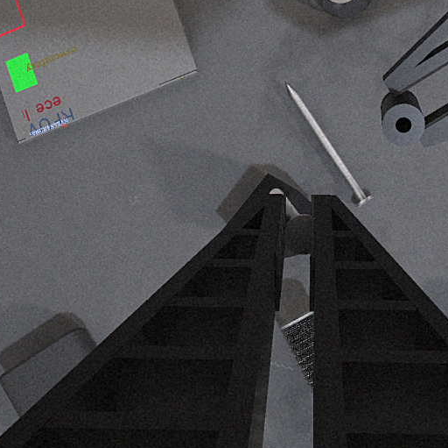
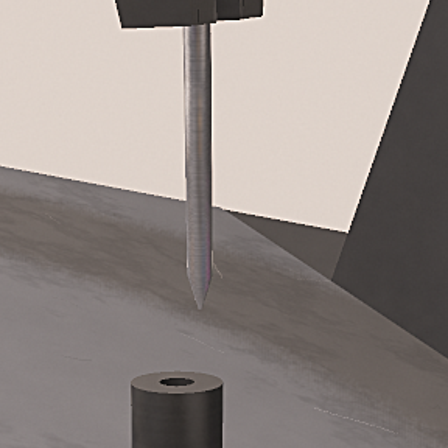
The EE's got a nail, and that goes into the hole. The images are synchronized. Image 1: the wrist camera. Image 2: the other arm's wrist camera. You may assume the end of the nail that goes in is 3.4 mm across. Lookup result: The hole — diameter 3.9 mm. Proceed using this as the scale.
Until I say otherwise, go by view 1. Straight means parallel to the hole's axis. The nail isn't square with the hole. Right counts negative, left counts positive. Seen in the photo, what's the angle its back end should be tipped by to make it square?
12°

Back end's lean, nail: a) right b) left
a

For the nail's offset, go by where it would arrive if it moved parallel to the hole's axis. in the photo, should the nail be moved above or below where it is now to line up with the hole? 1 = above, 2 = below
1

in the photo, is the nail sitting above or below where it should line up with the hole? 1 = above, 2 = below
2

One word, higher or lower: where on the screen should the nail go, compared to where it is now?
higher

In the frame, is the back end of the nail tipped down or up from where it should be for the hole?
up

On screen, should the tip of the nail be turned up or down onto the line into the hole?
up

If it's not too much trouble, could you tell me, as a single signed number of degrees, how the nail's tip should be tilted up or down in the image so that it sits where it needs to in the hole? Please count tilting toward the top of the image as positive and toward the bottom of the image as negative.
+7°

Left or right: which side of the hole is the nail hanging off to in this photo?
left

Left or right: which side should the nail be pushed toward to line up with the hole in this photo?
right

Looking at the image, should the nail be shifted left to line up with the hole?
No
